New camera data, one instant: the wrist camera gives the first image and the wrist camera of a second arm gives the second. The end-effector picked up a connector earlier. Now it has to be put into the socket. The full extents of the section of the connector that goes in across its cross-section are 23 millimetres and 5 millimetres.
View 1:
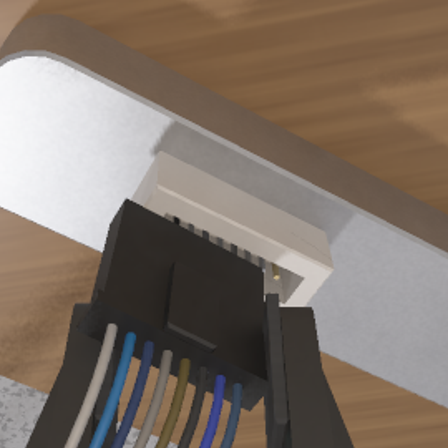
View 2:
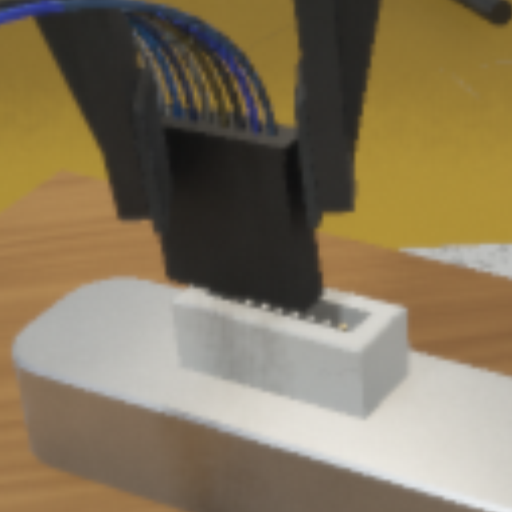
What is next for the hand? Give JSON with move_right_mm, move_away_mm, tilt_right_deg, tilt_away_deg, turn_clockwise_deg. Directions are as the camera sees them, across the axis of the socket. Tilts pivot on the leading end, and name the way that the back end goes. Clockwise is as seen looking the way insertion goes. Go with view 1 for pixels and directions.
{"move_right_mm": 5.9, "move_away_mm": 3.2, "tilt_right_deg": 3, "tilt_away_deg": 0, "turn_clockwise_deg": -1}

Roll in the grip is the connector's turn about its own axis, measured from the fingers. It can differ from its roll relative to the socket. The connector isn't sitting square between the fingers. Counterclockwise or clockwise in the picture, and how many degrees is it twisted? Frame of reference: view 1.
Clockwise, 29°

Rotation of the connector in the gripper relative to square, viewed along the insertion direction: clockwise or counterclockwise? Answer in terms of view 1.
Clockwise

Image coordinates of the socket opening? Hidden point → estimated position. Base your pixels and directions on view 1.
[227, 259]

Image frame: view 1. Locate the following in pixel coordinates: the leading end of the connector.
[187, 245]

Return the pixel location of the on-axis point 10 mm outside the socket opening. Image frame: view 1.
[229, 300]

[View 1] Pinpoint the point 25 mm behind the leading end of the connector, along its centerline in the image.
[176, 356]

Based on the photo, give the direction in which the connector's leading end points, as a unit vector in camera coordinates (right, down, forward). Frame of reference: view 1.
[0.05, -0.56, 0.83]

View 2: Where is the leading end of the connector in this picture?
[245, 289]

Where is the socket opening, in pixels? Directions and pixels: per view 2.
[287, 303]

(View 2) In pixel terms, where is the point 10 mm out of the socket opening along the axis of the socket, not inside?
[280, 239]

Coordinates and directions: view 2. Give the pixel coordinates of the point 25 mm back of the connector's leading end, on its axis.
[218, 125]

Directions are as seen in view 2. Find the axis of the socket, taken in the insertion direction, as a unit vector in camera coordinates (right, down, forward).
[0.07, 0.82, 0.57]

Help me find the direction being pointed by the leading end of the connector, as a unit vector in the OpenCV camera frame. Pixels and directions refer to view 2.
[0.11, 0.82, 0.56]

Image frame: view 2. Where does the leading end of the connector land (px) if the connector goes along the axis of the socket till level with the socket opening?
[245, 293]

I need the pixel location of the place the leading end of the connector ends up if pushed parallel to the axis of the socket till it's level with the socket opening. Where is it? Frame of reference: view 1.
[187, 242]
